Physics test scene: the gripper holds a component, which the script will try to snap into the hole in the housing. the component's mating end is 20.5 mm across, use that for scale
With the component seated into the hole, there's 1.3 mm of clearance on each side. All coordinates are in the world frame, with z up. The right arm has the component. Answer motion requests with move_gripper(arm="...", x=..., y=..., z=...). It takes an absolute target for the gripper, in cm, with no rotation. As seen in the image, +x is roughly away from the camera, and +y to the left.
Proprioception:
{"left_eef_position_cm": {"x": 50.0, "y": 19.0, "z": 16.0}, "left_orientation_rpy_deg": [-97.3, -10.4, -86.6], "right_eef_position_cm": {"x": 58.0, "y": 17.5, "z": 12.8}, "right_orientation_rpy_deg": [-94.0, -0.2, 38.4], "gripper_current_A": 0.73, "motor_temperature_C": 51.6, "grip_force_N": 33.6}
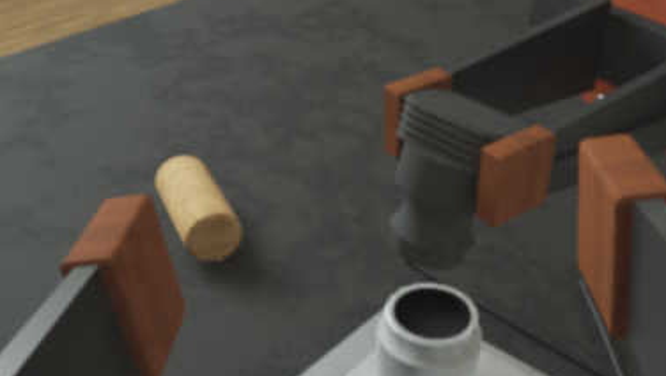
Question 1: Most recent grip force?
33.6 N
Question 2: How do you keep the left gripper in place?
move_gripper(arm="left", x=50.0, y=19.0, z=16.0)
